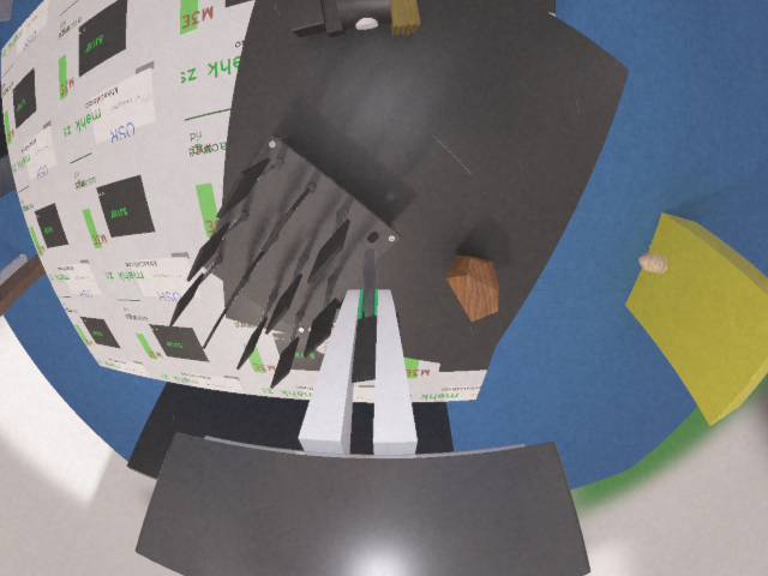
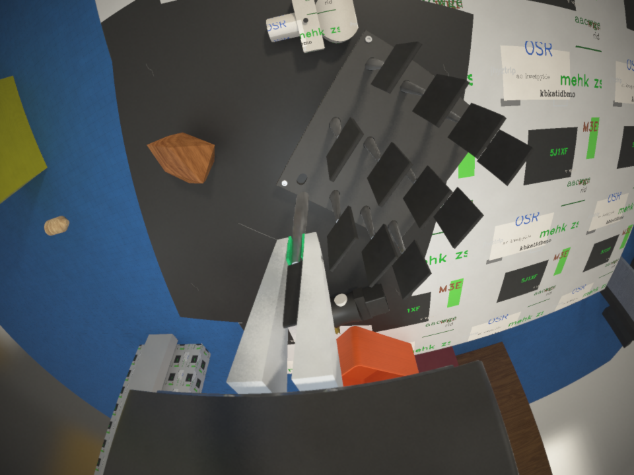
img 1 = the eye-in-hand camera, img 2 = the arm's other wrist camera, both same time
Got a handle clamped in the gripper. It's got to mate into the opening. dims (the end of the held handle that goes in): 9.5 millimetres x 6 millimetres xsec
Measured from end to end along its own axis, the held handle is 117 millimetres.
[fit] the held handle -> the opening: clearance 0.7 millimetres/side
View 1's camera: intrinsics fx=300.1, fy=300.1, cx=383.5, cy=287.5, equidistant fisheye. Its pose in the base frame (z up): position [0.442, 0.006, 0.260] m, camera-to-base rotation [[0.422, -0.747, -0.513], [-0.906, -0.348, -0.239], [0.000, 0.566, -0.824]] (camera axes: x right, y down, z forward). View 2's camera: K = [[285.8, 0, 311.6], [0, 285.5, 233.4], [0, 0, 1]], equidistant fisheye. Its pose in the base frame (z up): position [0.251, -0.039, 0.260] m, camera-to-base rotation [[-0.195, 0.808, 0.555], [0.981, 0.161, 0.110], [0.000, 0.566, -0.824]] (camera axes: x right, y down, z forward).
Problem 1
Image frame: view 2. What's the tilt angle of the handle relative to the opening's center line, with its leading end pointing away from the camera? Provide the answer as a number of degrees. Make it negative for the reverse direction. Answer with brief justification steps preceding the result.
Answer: If it were straight, the handle would be seen about 27° from end-on
It's seen about 29° from end-on
Its back end leans 29 - 27 = 2° away from the camera, so its leading end points toward the camera
Final answer: -2

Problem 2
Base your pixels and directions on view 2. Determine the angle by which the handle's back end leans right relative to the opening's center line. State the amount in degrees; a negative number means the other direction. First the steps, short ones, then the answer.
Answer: Leading end at (302, 194)
50 mm back along its center line: (298, 233)
If it were straight, that would be at (300, 231)
The difference has a component of 1.7 px left
At about 1.66 px/mm, that's 1.7 / 1.66 = 1.0 mm
Its back end leans asin(1.0 / 50) = 1° that way, so its leading end points right
Final answer: -1

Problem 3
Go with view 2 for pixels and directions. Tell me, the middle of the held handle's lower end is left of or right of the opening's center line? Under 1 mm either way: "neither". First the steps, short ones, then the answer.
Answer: Leading end at (302, 194), opening at (301, 179)
Gap along the axis ≈ 26.1 mm
Pushed straight in, it lands at (303, 180)
Its miss has a component of 2.0 px right
Scale that way ≈ 1.2 px/mm
Offset = 2.0 / 1.2 = 1.7 mm
Final answer: right

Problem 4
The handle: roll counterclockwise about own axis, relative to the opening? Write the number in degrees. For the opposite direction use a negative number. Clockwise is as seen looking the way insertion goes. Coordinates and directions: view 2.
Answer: -36

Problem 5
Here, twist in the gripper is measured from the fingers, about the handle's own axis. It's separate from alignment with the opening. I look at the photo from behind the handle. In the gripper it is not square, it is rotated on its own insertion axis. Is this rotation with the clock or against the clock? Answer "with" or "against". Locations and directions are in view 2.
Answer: against
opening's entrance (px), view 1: (373, 237)
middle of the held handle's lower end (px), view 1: (370, 250)
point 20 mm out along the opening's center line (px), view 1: (372, 248)
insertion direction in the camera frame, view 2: [0.00, -0.57, 0.82]
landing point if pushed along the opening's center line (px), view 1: (371, 235)

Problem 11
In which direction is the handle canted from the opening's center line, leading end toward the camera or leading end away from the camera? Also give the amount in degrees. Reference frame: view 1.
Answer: away, 2°

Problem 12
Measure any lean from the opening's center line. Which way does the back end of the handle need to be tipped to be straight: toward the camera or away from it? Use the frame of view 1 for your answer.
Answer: The back end needs to be tipped away from the camera.

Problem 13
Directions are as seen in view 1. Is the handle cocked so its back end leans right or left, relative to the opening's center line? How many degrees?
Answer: right, 2°

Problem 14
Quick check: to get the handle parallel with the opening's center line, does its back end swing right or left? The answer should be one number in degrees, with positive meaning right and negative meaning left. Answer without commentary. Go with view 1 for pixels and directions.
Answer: -2
